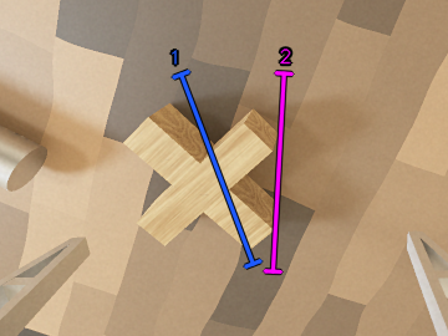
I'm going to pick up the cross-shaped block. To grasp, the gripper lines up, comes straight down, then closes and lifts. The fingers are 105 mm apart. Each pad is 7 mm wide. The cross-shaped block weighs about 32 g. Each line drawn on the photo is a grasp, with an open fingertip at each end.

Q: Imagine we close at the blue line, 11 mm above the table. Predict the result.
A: It's held firmly, and lifts cleanly.
